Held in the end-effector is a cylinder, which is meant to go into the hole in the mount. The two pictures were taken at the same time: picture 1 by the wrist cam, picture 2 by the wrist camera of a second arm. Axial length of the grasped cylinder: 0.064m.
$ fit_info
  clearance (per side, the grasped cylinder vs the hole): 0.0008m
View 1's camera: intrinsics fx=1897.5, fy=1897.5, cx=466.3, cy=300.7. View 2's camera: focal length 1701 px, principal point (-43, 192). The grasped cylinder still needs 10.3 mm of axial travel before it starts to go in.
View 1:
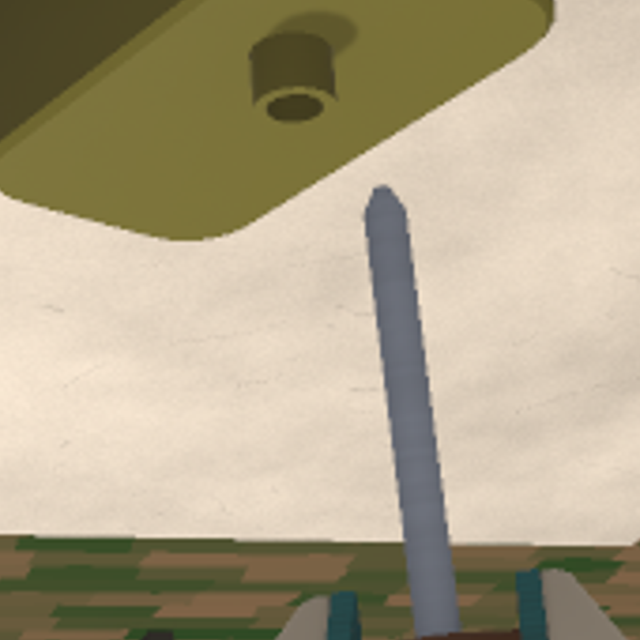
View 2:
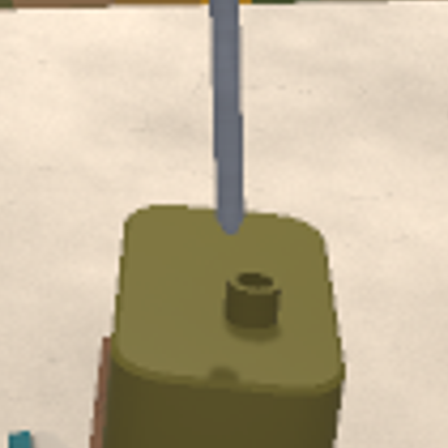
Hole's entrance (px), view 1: (295, 108)
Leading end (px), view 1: (381, 187)
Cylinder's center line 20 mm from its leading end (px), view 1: (407, 389)
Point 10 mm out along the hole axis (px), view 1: (302, 198)
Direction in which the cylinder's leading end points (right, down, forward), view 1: [-0.13, -0.96, 0.24]
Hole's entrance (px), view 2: (254, 280)
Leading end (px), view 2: (230, 233)
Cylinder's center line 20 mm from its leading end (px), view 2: (227, 103)
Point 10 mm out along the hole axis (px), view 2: (261, 221)
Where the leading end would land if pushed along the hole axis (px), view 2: (223, 295)
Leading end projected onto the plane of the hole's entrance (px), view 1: (372, 94)
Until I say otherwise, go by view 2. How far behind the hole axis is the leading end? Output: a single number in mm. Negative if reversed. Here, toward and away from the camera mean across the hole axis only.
-6.6
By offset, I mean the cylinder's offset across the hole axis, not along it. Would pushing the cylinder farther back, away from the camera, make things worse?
No
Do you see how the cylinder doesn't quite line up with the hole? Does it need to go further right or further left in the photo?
It needs to go further right.
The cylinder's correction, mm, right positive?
4.4 mm
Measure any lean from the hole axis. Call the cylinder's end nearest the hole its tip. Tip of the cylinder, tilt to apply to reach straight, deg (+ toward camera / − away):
-5°
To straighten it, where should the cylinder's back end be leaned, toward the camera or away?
It should be leaned toward the camera.
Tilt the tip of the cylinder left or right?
Left
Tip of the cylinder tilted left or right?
Right
